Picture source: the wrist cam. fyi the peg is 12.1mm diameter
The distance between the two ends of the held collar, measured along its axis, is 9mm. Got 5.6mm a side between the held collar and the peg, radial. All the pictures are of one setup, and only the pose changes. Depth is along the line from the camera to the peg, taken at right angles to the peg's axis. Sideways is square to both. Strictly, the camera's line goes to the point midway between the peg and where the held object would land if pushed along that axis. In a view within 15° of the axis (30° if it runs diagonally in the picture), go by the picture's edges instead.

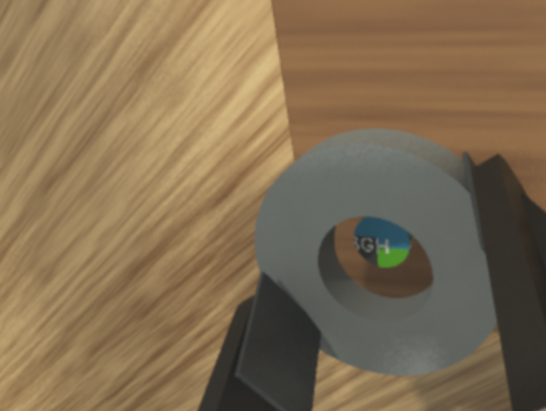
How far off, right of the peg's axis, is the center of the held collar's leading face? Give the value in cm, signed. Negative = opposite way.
0.2
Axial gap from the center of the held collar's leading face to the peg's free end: 0.2 cm

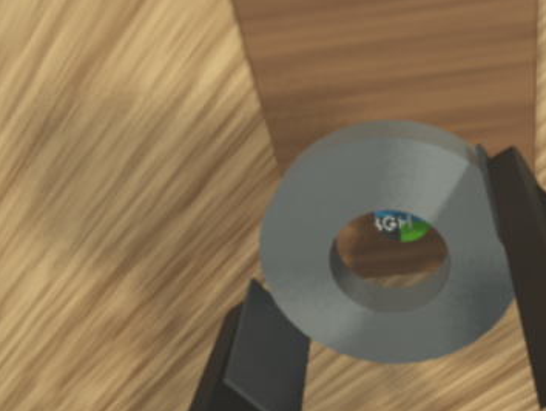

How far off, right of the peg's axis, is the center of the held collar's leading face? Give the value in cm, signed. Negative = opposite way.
-0.2
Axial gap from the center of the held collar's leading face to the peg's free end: 0.7 cm

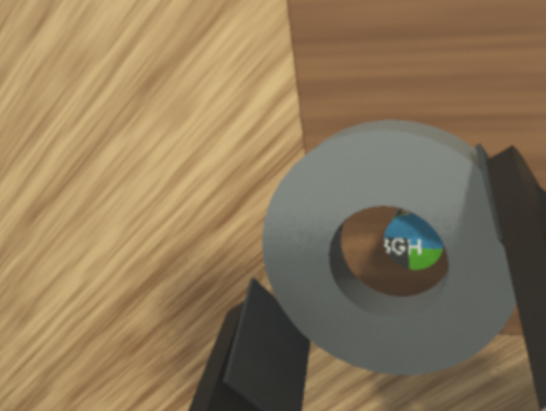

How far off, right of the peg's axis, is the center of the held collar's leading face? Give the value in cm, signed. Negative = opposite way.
-0.3
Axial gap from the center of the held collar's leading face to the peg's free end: 0.0 cm

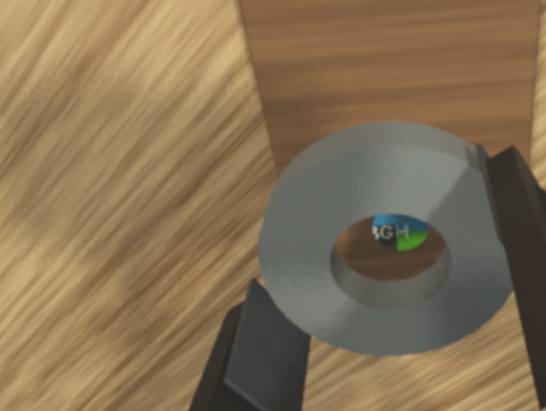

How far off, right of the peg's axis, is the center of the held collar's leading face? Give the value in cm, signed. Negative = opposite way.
-0.2
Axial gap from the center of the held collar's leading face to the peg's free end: 0.7 cm

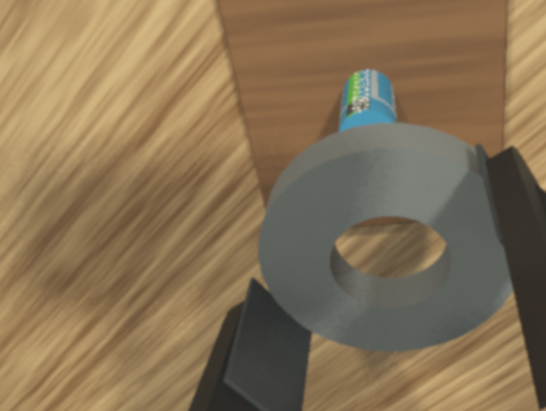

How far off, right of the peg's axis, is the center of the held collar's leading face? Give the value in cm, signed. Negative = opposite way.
0.4
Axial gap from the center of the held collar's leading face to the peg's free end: 1.1 cm
